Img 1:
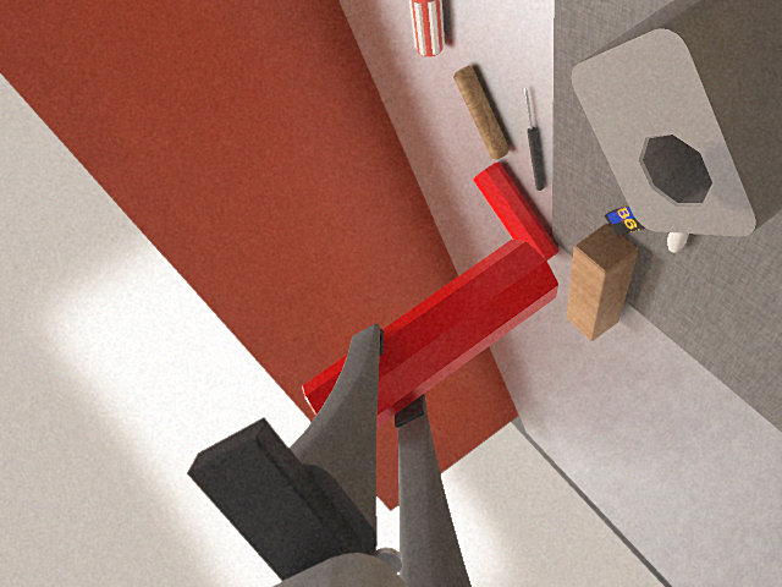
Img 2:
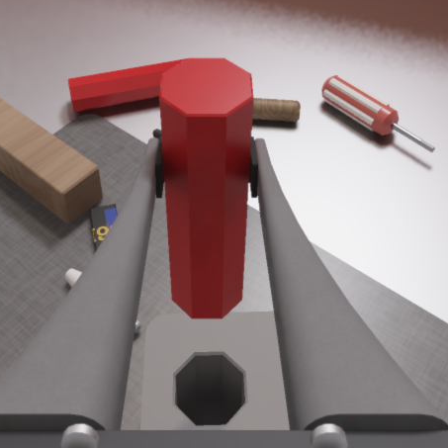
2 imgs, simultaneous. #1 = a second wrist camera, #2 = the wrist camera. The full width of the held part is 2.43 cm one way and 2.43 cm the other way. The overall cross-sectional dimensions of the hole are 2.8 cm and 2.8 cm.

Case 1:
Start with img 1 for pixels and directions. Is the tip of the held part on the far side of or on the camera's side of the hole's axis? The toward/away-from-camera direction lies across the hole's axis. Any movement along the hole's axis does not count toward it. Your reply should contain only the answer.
Far side

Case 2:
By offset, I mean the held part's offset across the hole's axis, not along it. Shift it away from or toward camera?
Toward

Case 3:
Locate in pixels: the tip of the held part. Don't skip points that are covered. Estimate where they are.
(535, 267)

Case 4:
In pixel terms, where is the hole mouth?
(673, 171)

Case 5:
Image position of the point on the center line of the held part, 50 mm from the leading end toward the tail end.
(423, 346)

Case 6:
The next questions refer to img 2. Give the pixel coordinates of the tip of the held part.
(207, 287)

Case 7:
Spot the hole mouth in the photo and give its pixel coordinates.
(209, 387)

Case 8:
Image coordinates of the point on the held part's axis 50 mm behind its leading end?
(206, 192)

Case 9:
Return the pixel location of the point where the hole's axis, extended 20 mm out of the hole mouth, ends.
(209, 362)

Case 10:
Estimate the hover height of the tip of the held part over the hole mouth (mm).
62.1 mm

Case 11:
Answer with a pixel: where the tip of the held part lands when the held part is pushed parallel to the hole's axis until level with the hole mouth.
(207, 375)

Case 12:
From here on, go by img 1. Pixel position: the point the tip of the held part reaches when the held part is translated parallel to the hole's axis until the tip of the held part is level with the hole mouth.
(664, 174)
